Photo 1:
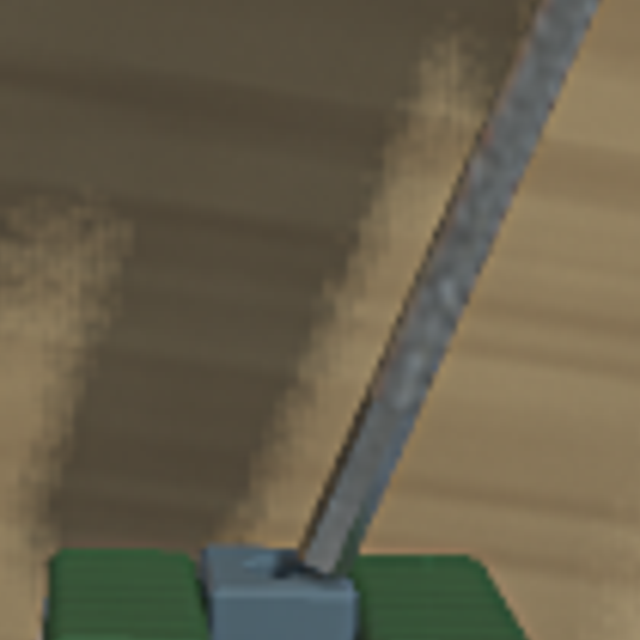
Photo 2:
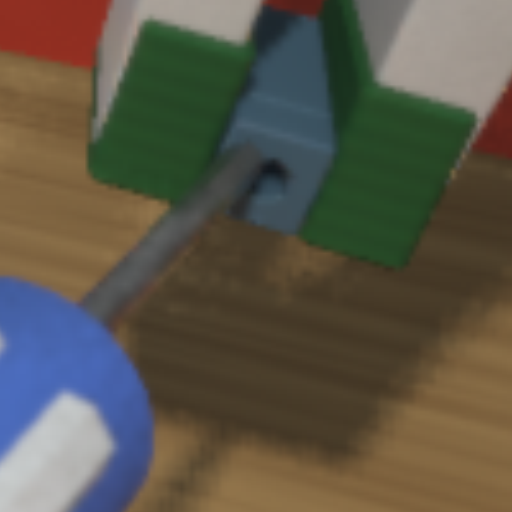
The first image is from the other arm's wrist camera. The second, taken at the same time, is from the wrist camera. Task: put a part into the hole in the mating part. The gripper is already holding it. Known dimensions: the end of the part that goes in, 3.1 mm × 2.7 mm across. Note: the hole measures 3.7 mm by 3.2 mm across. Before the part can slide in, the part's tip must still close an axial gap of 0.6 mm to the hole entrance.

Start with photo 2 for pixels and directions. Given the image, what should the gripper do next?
Tilt the part's rear end 19 deg to the right and 9 deg away from the viewer, pivoting on its leading end. Roll it 10 deg clockwise, as seen from its rear end. Shift the part 1 mm to the right and 2 mm away from the viewer. Then push it straight in.
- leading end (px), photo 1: (320, 566)
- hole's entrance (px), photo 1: (275, 567)
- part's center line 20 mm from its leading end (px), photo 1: (465, 235)
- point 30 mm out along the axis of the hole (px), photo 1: (293, 32)
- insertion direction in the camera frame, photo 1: [-0.02, 0.99, 0.13]
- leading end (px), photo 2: (246, 158)
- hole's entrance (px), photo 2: (266, 181)
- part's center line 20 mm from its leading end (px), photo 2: (152, 258)
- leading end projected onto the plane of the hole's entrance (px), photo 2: (246, 154)
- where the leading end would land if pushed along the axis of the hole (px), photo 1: (320, 577)
